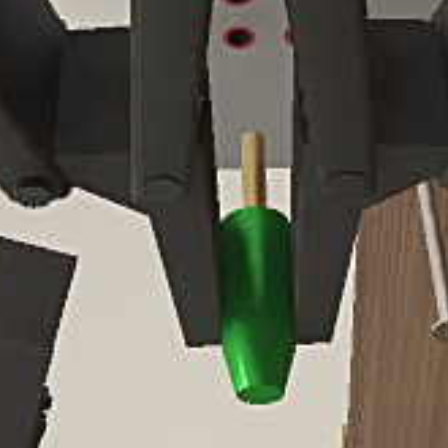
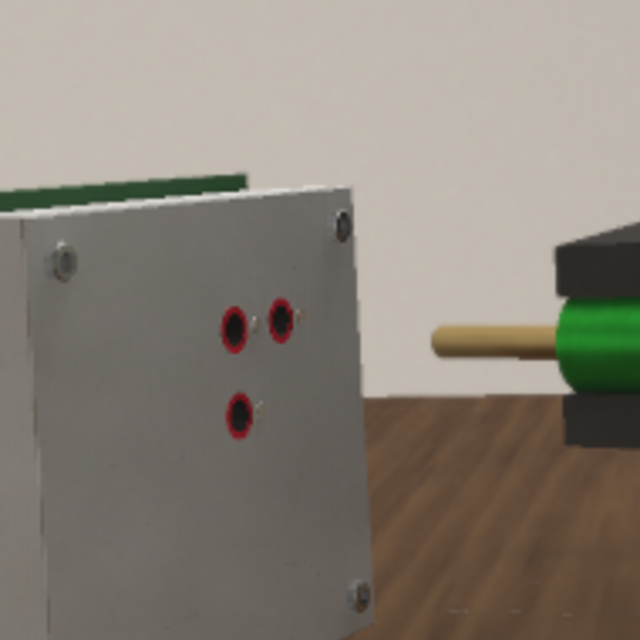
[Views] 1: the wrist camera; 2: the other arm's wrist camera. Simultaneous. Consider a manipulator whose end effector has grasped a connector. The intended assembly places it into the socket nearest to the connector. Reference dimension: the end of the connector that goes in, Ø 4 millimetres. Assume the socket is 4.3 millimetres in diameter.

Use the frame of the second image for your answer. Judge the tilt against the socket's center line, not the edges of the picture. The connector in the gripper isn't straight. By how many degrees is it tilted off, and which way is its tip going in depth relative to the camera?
2.7°, tip away from the camera
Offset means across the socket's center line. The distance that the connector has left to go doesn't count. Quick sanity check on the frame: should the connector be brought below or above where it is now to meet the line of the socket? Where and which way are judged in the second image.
Above
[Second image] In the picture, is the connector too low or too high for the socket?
It's too low in the picture.
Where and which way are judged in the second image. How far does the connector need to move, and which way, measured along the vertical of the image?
1 mm toward the top
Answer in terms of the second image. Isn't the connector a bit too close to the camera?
No
